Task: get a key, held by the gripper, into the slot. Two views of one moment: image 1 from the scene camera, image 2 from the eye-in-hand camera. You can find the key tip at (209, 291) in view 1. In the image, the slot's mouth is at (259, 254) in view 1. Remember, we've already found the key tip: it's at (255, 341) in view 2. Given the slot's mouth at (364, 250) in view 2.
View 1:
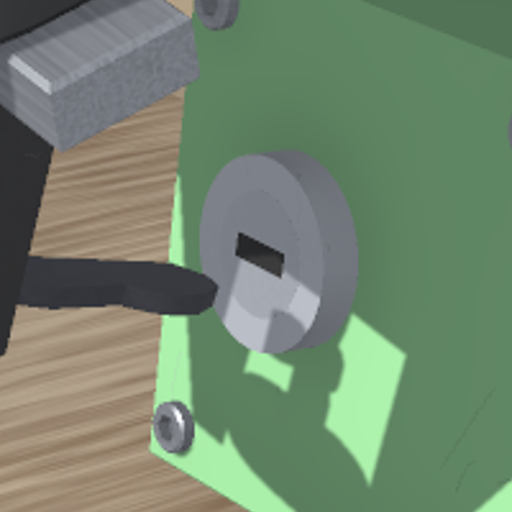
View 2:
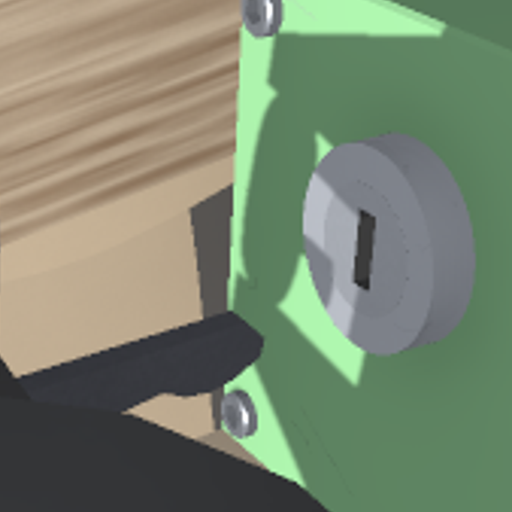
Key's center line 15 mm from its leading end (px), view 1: (91, 286)
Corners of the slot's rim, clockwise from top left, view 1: (238, 231), (284, 254), (282, 279), (235, 255)
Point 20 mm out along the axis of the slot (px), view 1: (108, 278)
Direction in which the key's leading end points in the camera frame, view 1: [0.81, -0.06, 0.58]
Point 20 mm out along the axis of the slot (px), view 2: (188, 295)
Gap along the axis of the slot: 12.1 mm
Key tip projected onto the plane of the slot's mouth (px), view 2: (357, 313)
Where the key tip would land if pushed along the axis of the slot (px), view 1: (300, 276)

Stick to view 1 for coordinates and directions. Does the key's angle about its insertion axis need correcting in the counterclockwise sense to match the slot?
Yes.

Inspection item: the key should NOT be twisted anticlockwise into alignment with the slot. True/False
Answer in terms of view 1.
False

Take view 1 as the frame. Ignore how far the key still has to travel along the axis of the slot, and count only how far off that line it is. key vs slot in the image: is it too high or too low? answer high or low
low

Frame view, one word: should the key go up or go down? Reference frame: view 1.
up

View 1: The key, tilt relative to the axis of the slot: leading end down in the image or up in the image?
Down

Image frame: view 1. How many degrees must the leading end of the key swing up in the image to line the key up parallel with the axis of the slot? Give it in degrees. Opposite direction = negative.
+8.9

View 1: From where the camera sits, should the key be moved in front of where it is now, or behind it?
behind

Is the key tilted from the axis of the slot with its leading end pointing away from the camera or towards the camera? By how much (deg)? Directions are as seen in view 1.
0.9 deg away
